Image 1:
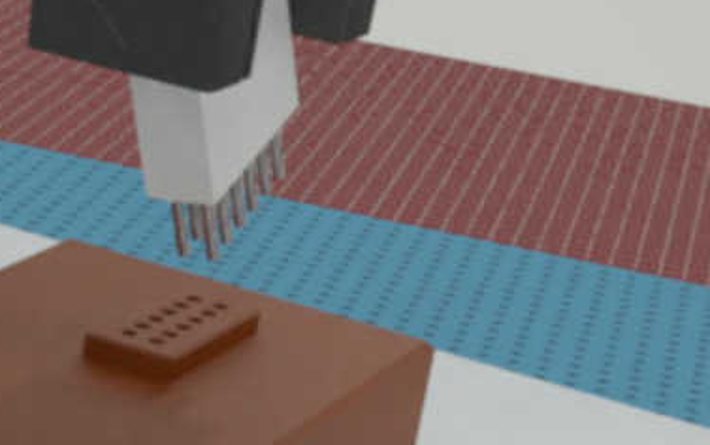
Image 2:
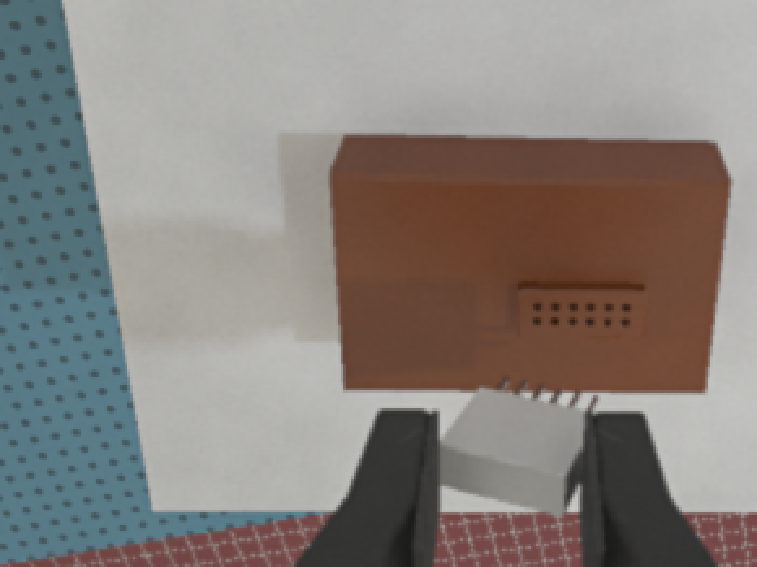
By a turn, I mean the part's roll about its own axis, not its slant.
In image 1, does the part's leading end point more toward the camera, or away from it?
Away

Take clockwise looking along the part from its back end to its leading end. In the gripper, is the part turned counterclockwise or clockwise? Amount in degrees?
Clockwise, 1.5 deg
